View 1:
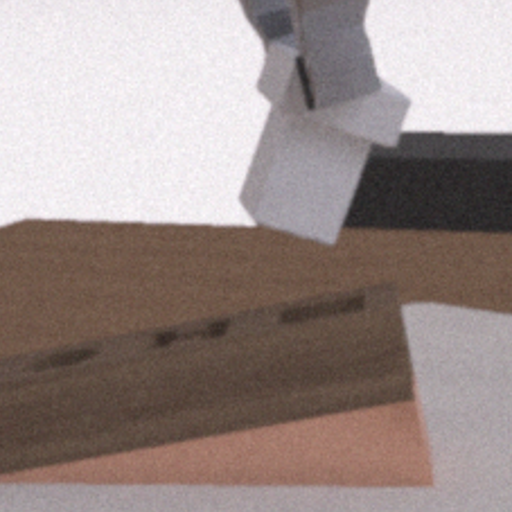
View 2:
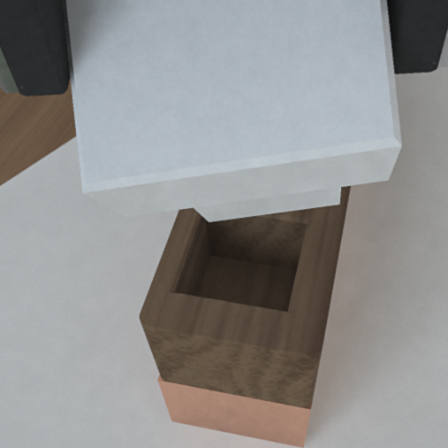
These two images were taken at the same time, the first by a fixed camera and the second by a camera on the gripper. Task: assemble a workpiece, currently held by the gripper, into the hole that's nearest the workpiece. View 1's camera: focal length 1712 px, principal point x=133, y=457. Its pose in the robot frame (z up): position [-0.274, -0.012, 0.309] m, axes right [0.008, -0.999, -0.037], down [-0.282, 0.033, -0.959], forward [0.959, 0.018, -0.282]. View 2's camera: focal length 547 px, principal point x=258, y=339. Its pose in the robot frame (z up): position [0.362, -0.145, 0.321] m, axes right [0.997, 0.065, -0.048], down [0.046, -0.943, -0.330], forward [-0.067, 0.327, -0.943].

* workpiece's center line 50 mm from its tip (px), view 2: x=229, y=39
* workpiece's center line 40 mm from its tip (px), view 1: x=321, y=120

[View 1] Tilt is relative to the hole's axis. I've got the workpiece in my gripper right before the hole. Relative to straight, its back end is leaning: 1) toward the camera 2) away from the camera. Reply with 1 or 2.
1
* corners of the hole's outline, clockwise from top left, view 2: x=203, y=205, x=307, y=221, x=287, y=309, x=173, y=290
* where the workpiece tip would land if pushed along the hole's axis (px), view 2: x=266, y=238

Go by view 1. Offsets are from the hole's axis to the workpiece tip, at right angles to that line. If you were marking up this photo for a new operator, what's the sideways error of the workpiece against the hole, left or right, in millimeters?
Left, 7 mm

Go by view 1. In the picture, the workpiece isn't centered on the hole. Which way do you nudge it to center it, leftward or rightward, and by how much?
Rightward, 7 mm
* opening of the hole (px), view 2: x=243, y=254
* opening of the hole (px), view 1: x=319, y=309

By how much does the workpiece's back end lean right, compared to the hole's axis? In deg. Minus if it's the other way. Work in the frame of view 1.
31.3

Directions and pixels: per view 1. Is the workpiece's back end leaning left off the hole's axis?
no
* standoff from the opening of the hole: 33 mm
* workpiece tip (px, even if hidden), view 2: x=266, y=149
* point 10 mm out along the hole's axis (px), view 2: x=241, y=231
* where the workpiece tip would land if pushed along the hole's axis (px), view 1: x=301, y=310

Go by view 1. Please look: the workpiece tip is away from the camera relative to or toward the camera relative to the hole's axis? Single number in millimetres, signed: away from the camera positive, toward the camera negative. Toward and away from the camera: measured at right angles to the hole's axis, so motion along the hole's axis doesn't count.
6
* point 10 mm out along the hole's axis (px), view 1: x=314, y=283
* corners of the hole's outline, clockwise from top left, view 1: x=279, y=308, x=363, y=292, x=361, y=309, x=274, y=326

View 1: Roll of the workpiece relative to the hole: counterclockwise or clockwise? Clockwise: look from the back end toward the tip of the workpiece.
counterclockwise
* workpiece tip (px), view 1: x=283, y=224
